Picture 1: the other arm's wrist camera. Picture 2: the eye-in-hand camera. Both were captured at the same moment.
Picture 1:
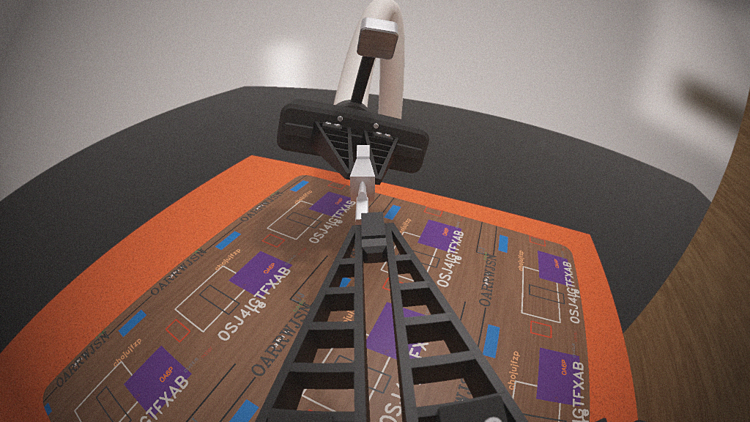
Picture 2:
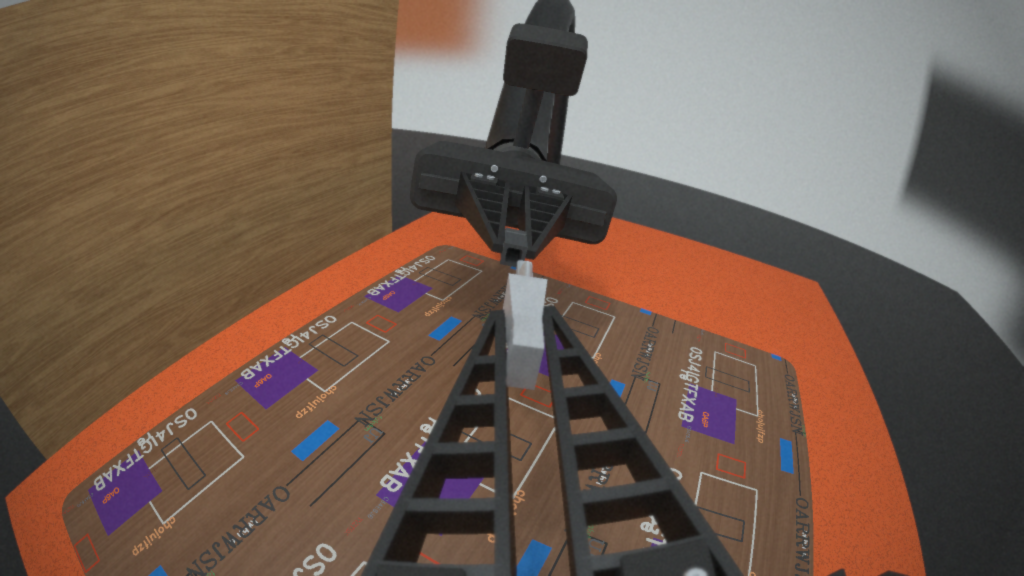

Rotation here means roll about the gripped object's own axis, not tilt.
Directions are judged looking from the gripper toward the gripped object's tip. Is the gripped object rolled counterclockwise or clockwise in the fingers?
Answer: Clockwise

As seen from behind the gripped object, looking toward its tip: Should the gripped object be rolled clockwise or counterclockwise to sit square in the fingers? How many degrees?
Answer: 14° counterclockwise

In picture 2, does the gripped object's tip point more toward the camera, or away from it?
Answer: Away
